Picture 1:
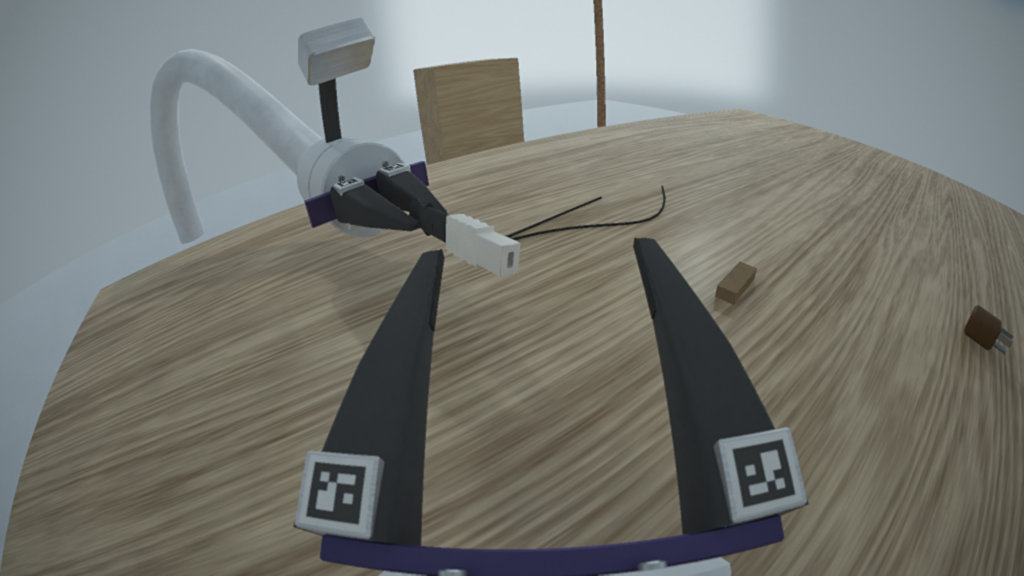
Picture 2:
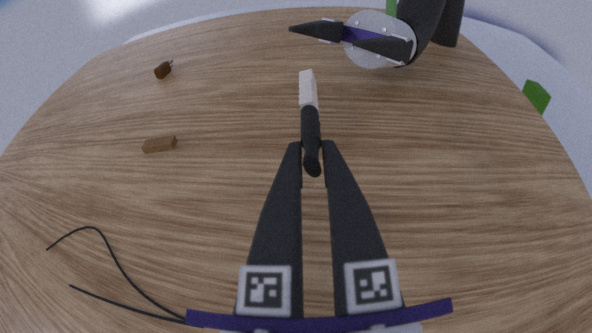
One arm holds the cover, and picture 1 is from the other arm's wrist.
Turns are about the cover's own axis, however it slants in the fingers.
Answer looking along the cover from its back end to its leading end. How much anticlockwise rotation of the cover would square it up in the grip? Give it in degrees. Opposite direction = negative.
-12
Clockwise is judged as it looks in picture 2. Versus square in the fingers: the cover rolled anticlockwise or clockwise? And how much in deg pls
12 degrees anticlockwise
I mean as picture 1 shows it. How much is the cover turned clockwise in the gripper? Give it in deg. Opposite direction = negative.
+12
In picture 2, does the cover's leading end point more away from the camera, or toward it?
Away
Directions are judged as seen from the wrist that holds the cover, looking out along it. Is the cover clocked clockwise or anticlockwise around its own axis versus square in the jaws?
Anticlockwise
